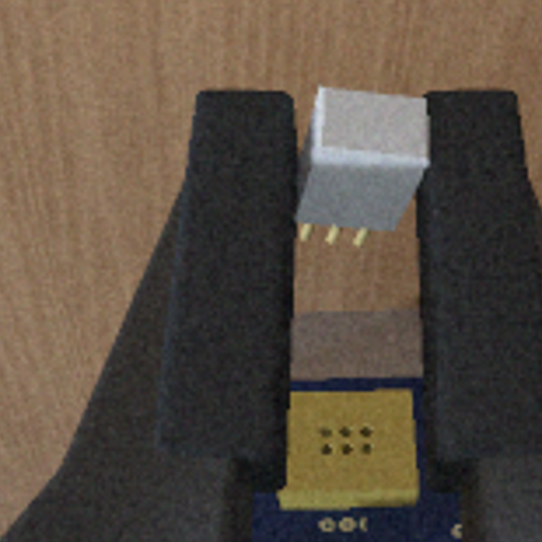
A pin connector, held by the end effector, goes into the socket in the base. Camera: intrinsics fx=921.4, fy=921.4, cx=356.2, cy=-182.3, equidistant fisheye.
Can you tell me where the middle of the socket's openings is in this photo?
(346, 440)

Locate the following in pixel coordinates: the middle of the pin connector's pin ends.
(332, 227)

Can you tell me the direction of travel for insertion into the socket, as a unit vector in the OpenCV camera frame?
[0.01, 0.88, 0.48]

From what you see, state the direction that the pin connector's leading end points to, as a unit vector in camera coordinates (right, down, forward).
[-0.19, 0.77, 0.61]

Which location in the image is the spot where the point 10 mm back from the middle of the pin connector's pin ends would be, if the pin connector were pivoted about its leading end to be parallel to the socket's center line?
(330, 160)

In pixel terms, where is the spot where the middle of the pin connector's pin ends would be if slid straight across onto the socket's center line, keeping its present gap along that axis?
(338, 251)

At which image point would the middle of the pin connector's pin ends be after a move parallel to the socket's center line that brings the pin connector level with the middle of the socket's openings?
(342, 422)

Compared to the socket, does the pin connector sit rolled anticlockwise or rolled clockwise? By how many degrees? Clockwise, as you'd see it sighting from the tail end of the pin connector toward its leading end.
clockwise, 2°

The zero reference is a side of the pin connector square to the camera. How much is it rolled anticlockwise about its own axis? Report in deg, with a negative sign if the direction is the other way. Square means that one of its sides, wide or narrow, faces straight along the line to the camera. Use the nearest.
17

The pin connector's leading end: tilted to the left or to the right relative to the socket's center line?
left

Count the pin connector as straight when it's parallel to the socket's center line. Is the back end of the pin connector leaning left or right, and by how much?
Right, 11°

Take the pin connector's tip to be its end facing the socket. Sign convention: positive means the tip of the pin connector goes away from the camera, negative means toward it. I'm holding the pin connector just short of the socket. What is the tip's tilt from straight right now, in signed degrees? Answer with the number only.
10

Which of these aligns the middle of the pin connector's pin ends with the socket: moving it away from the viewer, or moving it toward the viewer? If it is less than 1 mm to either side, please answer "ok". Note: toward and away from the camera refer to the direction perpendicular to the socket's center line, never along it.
toward

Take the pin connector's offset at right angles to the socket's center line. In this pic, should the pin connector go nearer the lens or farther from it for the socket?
Nearer
